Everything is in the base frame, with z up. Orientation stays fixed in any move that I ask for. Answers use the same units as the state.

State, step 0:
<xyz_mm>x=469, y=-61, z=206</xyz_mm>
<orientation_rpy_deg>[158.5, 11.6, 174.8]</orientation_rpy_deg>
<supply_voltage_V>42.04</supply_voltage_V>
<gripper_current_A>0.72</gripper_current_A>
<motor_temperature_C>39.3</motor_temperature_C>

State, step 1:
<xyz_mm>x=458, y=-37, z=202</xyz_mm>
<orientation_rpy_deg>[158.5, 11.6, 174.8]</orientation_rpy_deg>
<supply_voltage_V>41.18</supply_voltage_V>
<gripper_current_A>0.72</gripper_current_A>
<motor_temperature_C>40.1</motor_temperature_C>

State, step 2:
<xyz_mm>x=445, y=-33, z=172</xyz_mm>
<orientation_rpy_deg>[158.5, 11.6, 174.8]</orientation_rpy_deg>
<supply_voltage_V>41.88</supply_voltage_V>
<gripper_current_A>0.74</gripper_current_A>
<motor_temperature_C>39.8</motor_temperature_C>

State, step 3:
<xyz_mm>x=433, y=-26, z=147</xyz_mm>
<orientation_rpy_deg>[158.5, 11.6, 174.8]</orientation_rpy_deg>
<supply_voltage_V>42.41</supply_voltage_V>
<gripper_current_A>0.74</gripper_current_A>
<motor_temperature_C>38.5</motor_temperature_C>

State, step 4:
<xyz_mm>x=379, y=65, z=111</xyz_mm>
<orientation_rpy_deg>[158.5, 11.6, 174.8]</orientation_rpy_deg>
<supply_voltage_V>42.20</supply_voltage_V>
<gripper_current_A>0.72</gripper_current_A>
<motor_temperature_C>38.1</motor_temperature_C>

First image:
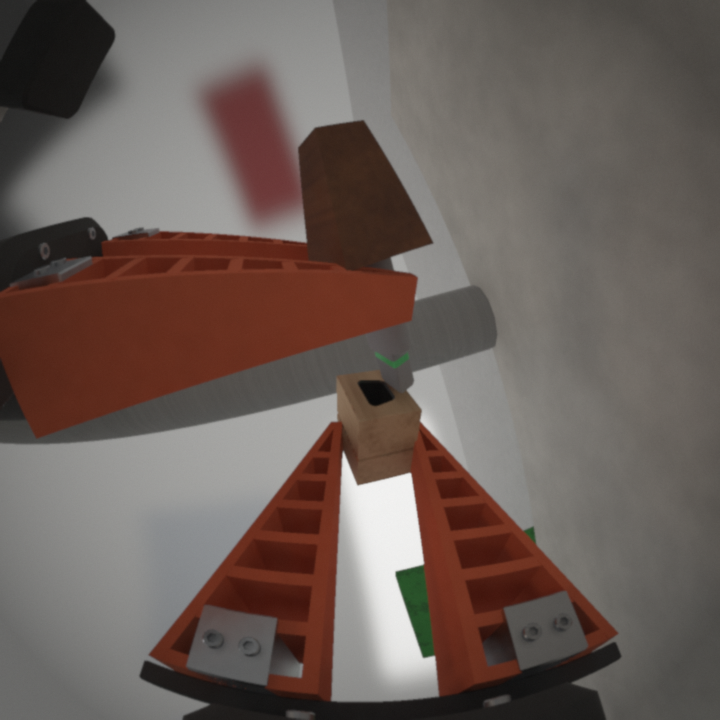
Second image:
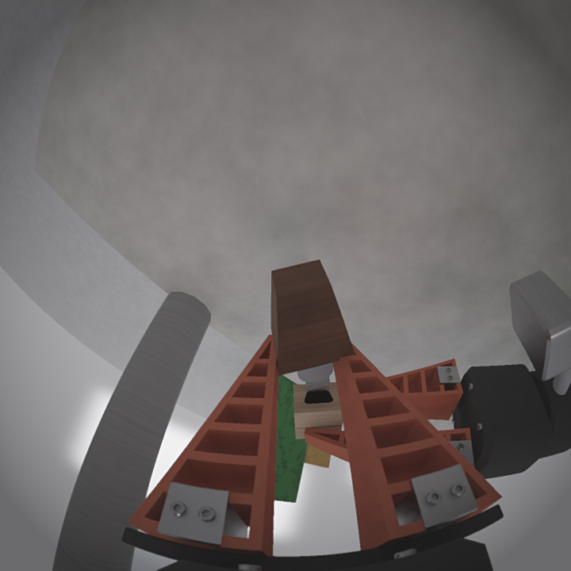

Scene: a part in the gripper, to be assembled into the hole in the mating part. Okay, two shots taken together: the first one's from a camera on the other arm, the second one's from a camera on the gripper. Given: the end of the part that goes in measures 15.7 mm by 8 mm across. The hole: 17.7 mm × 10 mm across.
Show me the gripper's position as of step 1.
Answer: x=458, y=-37, z=202
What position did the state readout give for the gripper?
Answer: x=379, y=65, z=111
